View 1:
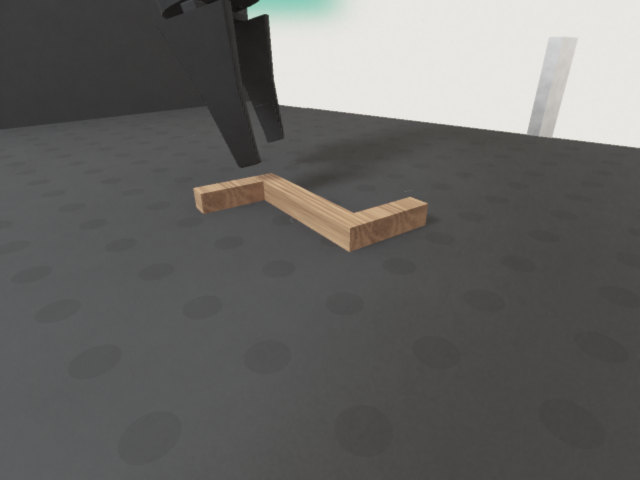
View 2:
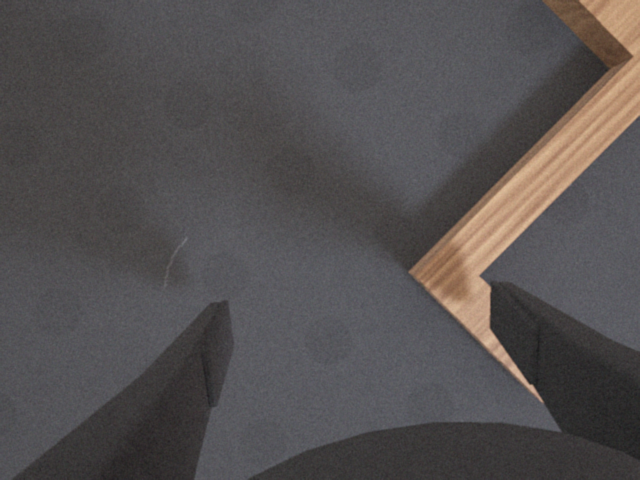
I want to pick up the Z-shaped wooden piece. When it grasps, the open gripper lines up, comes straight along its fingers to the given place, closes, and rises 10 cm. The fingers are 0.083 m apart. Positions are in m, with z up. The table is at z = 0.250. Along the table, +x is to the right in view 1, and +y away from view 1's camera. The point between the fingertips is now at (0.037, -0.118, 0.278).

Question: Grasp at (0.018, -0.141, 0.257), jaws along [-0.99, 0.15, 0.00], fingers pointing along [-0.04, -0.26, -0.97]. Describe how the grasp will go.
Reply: A finger catches its edge, and pushes it aside.
